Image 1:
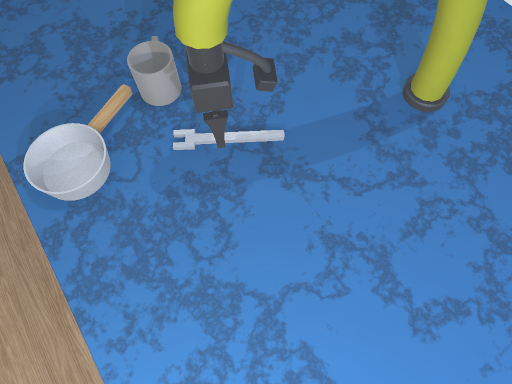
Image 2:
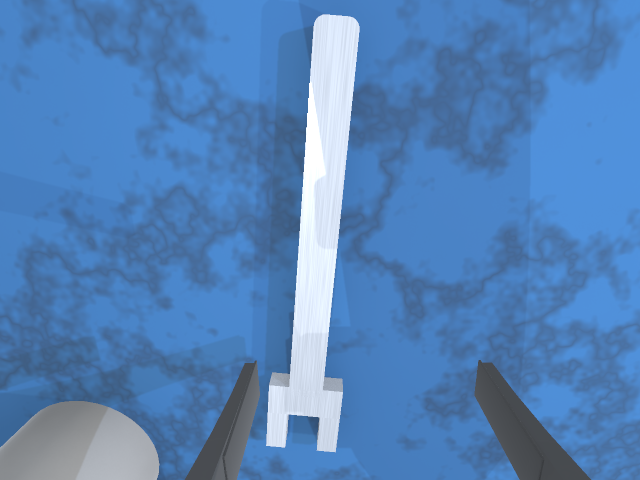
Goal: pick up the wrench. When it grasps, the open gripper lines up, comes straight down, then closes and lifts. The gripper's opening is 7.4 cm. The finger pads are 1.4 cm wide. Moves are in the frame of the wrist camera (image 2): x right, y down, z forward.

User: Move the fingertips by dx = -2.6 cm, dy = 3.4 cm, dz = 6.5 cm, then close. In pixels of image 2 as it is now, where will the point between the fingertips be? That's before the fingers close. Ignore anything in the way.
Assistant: [300, 394]

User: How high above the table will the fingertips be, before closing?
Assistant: 1.5 cm

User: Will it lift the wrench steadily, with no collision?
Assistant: No

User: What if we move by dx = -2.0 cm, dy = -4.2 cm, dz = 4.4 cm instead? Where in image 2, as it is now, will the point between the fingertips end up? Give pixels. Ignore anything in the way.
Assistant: [311, 249]

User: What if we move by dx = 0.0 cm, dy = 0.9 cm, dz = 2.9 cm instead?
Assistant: [357, 373]

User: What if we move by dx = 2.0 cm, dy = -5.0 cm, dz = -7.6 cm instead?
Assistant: [601, 213]

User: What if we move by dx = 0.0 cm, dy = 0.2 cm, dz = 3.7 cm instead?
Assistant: [355, 349]

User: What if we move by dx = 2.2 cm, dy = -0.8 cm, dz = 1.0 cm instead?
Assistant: [423, 346]

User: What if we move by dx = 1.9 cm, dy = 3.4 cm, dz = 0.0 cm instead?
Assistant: [422, 476]

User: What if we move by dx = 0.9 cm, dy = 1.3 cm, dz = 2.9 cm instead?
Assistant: [377, 382]
